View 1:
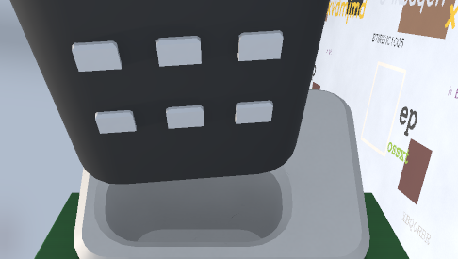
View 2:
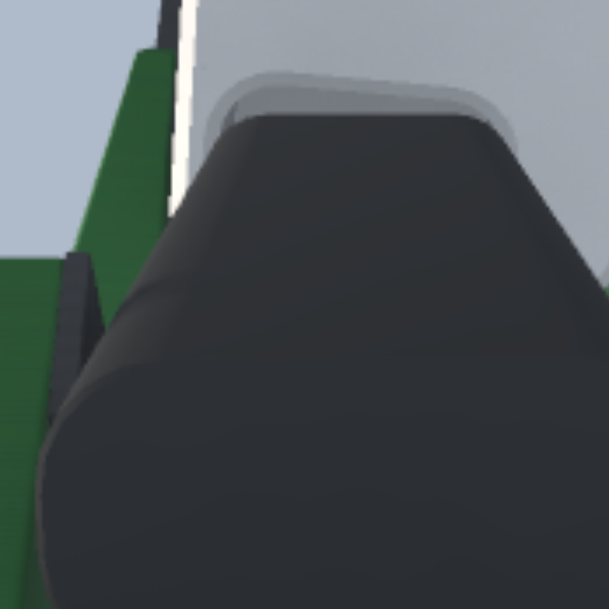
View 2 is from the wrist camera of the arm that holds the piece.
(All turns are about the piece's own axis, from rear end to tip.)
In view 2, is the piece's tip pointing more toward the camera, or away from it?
away
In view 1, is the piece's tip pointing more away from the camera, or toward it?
away
